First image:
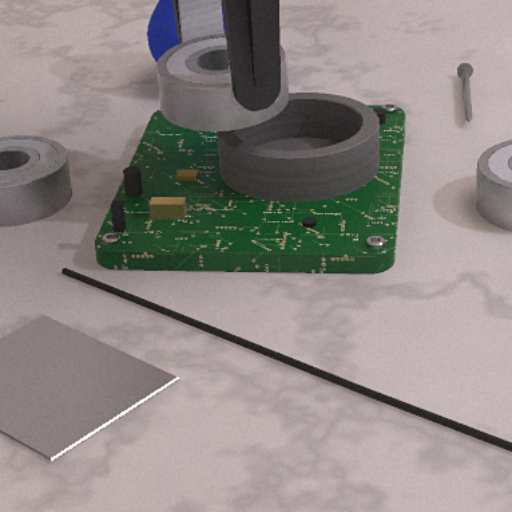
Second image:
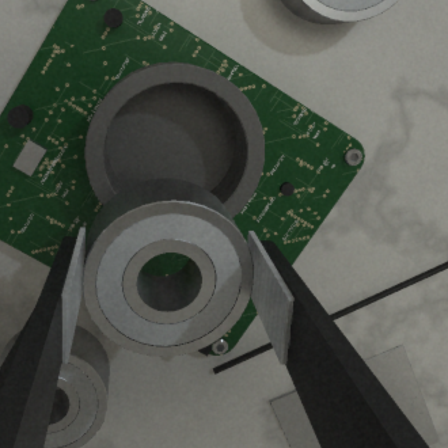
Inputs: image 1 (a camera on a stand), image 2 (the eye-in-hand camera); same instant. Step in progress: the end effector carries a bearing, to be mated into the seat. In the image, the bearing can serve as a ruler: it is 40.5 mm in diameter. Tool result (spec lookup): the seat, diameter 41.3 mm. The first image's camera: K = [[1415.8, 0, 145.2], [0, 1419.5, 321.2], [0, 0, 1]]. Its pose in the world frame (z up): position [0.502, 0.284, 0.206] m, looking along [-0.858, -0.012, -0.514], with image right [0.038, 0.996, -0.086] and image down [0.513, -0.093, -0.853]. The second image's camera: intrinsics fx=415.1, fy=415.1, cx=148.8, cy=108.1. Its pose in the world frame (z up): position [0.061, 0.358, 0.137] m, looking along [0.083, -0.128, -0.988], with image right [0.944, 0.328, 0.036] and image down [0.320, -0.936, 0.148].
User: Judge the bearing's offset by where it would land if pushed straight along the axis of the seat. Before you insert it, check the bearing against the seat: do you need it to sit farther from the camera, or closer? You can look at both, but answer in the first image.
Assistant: Farther
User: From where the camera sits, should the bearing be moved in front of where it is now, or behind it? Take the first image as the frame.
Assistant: behind
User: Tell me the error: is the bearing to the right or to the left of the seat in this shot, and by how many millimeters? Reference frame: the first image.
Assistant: To the left, 22.8 millimeters
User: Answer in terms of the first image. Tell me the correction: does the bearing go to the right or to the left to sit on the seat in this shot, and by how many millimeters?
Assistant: To the right, 22.8 millimeters
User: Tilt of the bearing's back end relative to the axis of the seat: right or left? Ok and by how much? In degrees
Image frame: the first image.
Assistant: 1.4° left
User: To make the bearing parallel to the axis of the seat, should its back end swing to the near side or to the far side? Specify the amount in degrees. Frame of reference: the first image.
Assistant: 3.3° to the far side
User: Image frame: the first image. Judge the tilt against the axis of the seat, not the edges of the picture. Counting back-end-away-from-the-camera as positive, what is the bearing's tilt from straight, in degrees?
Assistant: -3.3 degrees
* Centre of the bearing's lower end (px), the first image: (224, 101)
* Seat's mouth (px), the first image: (297, 123)
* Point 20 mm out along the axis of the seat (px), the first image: (295, 64)
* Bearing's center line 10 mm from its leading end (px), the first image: (221, 72)
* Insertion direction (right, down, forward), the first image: [0.09, 0.85, 0.51]
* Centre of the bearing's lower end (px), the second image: (162, 250)
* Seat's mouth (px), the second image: (175, 155)
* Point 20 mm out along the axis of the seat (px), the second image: (184, 176)
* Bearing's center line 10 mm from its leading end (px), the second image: (167, 272)
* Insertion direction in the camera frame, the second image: [-0.04, -0.15, 0.99]
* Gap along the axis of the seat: 11.2 mm
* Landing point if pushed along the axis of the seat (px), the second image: (160, 231)
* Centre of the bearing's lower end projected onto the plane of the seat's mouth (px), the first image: (226, 134)
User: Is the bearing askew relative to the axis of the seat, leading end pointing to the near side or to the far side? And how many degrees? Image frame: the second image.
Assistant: 3.1° to the near side
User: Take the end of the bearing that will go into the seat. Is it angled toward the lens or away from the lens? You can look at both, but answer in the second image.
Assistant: Toward the lens
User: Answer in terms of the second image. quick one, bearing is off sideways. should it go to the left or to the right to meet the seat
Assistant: to the right
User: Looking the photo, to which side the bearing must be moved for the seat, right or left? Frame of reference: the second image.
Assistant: Right
